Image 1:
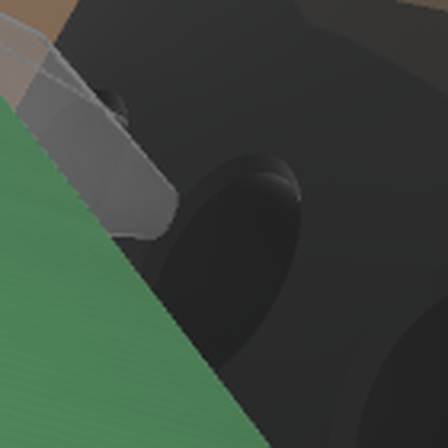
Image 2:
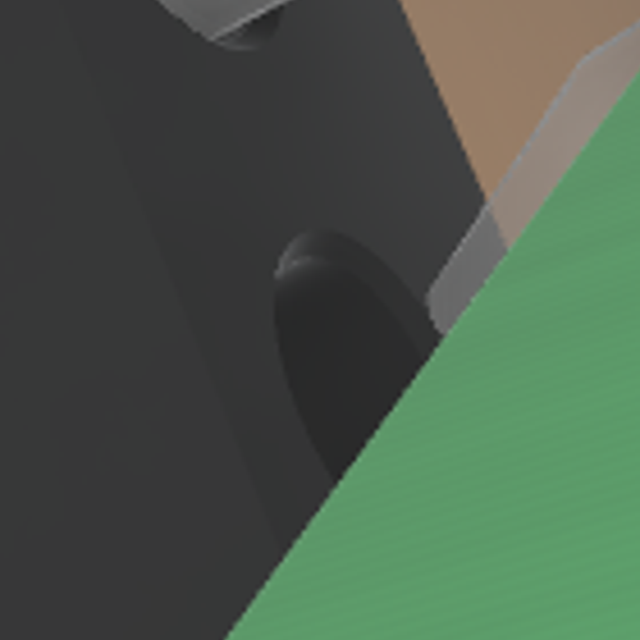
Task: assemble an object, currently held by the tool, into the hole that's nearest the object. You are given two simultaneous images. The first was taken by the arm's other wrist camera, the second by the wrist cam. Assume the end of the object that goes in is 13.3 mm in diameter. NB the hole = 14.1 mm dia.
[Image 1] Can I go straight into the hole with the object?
Not yet. Tilt the object's tail end 4 degrees up in the image and 4 degrees toward the camera, pivoting on its leading end. Move the object 0.0014 m down in the image and 0.0017 m toward the camera. Then push it straight in.
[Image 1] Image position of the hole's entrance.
(209, 268)
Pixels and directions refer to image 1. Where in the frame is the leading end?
(162, 213)
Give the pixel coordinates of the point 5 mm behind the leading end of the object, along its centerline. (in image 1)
(91, 178)
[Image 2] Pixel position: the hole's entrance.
(385, 393)
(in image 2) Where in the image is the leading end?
(452, 320)
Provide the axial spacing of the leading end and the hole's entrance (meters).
0.0035
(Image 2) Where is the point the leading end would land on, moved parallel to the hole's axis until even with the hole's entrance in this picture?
(384, 355)
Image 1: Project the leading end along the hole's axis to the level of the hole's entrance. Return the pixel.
(208, 241)
